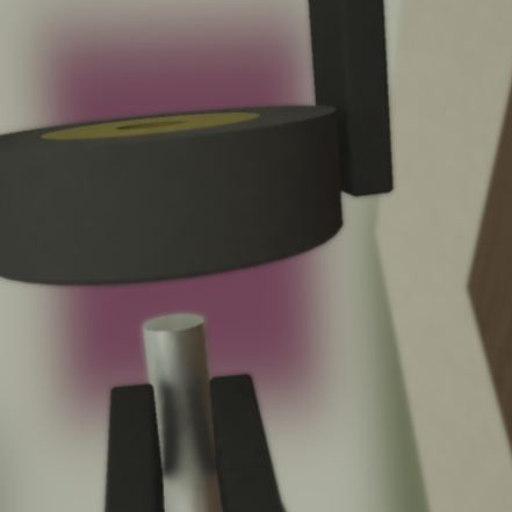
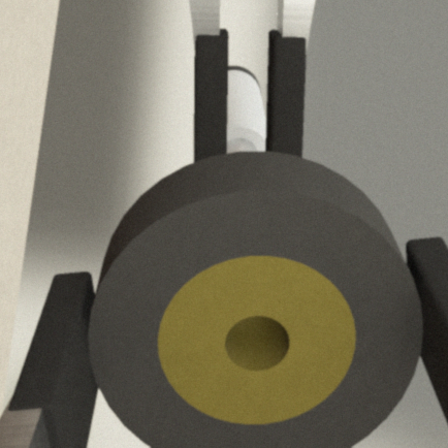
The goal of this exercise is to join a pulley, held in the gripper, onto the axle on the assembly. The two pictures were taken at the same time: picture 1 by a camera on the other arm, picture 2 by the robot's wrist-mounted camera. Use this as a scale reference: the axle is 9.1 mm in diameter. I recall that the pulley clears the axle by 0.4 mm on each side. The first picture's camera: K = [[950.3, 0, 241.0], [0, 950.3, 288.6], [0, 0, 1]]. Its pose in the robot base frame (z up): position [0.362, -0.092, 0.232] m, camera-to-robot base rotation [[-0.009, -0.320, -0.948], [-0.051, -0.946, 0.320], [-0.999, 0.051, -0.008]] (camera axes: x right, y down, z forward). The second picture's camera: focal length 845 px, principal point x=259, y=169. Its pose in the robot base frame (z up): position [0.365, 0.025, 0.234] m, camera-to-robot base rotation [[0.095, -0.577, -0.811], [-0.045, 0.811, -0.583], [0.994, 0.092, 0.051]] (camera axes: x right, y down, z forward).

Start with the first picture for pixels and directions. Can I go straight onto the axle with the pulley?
Yes. It's lined up and straight, so slide it straight on.
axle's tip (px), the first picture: x=173, y=322
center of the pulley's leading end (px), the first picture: x=164, y=241
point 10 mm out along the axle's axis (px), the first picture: x=165, y=255
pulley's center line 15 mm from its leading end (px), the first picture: x=152, y=135
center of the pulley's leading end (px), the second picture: x=252, y=289
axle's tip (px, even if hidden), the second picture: x=249, y=256
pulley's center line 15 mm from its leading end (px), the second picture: x=256, y=338
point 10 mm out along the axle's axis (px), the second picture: x=251, y=284
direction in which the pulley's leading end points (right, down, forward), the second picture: [-0.06, -0.37, 0.93]
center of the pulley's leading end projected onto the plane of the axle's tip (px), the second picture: x=249, y=255
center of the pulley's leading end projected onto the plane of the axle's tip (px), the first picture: x=173, y=322
